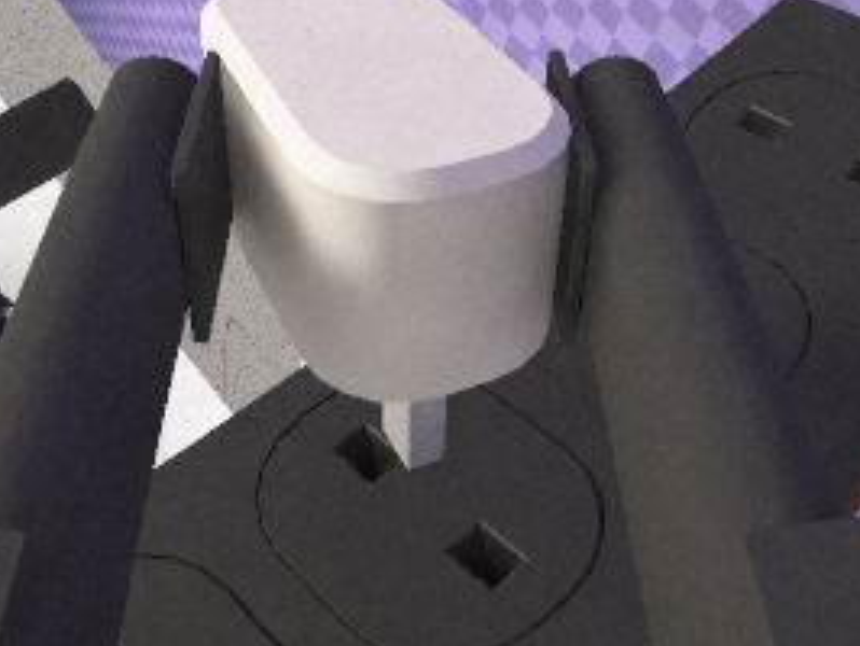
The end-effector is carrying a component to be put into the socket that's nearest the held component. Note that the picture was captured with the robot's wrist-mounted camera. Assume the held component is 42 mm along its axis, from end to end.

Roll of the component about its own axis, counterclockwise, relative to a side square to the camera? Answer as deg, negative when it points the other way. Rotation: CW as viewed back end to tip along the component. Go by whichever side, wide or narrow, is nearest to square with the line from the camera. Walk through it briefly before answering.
Across its tip, its midline runs from (354,385) to (387,375)
Square to the camera, that would run from (353,381) to (389,380)
So it's rolled about 23° counterclockwise
Final answer: 23

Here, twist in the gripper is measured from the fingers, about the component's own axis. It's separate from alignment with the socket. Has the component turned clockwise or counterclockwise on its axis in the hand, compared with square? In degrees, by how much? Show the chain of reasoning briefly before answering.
Across its tip, its midline runs from (354,385) to (387,375)
Square in the fingers, that would run from (353,380) to (389,380)
So it's rolled about 24° counterclockwise
Final answer: 24 degrees counterclockwise

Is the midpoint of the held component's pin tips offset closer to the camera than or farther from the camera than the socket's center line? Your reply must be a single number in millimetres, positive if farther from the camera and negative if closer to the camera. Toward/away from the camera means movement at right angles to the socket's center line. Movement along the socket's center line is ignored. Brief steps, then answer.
Tip at (371,380), socket at (424,502)
Gap along the axis ≈ 20.4 mm
Pushed straight in, it lands at (398,478)
Its miss has a component of 30.2 px farther from the camera
Scale that way ≈ 6.52 px/mm
Offset = 30.2 / 6.52 = 4.6 mm
Final answer: 4.6

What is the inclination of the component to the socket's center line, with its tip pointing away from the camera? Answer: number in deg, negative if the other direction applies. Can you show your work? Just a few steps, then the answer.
If it were straight, the component would be seen about 40° from end-on
It's seen about 45° from end-on
Its back end leans 45 - 40 = 5° farther from the camera, so its tip points closer to the camera
Final answer: -5

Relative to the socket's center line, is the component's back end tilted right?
yes

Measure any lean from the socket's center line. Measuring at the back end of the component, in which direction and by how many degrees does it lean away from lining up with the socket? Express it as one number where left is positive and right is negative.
-10°

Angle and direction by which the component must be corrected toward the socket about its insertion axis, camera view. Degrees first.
16° counterclockwise

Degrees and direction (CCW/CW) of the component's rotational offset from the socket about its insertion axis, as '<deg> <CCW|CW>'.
16 CW

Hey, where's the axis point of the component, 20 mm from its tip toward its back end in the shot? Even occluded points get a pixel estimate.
(369,242)

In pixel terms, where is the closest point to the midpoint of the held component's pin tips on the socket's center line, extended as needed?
(400,406)
